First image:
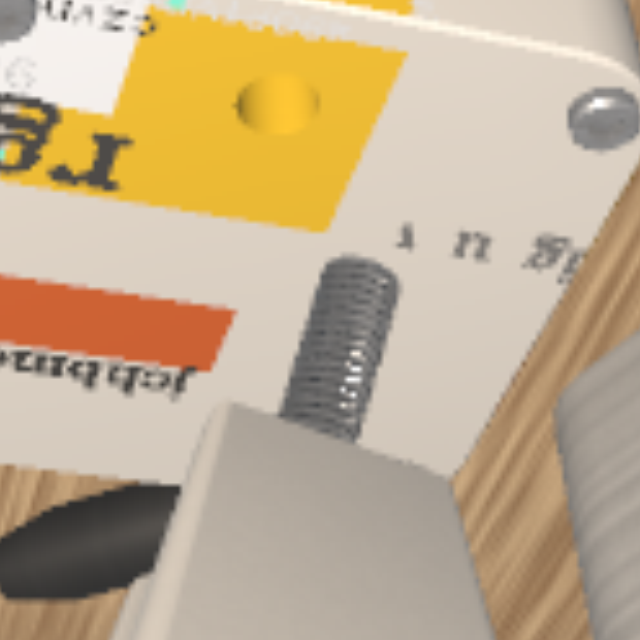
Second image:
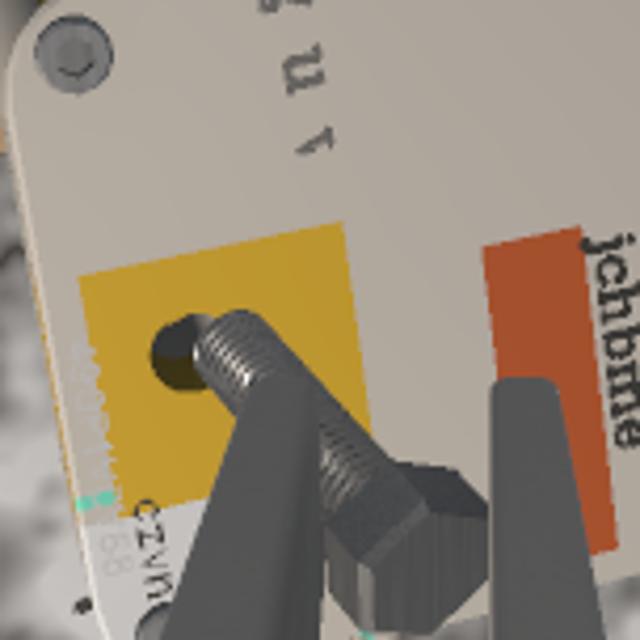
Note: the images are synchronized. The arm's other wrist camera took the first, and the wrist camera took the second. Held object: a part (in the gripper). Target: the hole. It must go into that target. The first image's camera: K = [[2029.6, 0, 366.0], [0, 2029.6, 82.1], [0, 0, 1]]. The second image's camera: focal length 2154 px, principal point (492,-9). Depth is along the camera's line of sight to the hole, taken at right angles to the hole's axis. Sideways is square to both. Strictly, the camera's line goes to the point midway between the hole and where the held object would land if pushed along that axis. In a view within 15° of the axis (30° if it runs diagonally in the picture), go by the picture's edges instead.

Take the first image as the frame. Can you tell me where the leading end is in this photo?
(362,277)

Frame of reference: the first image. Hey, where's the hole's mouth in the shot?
(278,104)

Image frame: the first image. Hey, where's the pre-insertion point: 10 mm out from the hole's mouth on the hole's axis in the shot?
(285,199)

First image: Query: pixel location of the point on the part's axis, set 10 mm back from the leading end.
(327,396)

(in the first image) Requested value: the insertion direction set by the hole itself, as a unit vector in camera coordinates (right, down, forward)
[-0.08, -0.69, 0.72]

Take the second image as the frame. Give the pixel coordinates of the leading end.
(229,345)

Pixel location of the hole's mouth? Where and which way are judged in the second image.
(192,353)

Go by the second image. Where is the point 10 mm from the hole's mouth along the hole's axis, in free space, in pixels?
(212,399)

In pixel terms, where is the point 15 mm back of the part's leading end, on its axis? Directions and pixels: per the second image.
(331,460)

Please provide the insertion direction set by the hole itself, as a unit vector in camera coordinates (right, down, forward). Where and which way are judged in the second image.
[-0.28, -0.18, 0.94]

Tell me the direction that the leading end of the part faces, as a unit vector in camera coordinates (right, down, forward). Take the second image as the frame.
[-0.53, -0.37, 0.76]

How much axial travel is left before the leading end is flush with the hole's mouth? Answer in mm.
15.4 mm

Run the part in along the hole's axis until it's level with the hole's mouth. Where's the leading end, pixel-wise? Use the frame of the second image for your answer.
(196,277)

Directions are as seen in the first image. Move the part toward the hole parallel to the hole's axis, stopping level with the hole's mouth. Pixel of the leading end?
(346,128)

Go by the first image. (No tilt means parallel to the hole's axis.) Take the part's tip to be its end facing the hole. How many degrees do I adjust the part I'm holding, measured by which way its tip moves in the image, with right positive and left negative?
-19°

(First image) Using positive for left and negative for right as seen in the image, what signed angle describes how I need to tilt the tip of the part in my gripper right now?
19°

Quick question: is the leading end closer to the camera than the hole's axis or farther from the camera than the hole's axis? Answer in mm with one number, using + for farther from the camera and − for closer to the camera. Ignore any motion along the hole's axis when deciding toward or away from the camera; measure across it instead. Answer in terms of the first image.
3.3

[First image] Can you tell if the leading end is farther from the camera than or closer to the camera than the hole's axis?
Farther

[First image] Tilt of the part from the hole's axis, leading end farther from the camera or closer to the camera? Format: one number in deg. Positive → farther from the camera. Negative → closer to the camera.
-9

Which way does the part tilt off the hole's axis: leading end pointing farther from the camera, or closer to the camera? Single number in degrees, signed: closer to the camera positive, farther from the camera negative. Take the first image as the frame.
9
